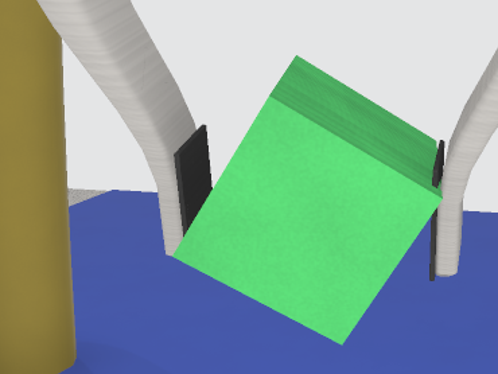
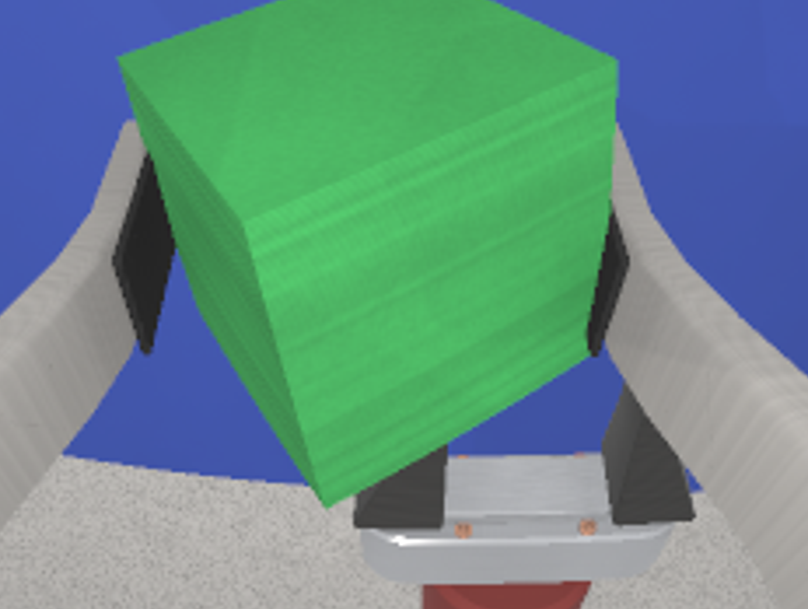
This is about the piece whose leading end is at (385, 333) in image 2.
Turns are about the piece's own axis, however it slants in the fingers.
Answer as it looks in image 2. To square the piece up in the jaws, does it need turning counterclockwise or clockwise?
clockwise
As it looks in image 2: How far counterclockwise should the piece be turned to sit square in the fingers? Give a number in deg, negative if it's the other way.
-31
